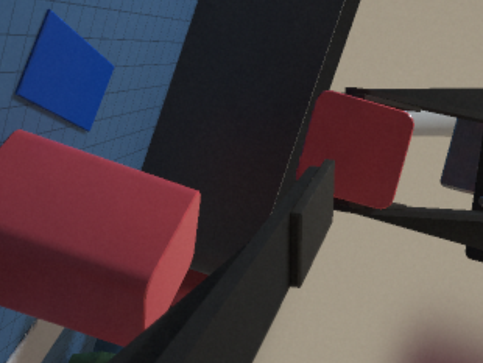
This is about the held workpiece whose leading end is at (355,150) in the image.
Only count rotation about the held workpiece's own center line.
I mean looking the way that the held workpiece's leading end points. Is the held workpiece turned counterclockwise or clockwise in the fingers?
Counterclockwise
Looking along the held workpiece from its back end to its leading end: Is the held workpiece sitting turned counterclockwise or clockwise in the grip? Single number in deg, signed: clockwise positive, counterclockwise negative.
-8
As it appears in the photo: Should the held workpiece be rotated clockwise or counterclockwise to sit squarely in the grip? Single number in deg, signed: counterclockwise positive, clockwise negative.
+8
